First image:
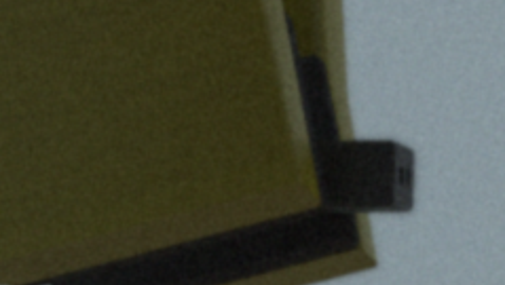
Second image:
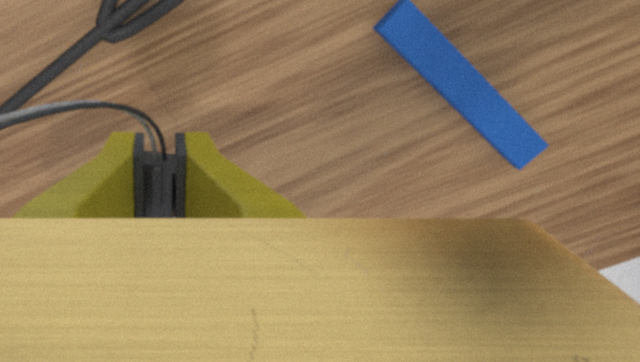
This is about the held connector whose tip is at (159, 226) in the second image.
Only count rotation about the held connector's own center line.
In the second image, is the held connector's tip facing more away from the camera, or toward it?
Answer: away
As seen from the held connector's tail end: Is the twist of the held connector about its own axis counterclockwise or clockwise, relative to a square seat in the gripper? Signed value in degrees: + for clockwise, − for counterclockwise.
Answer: 11
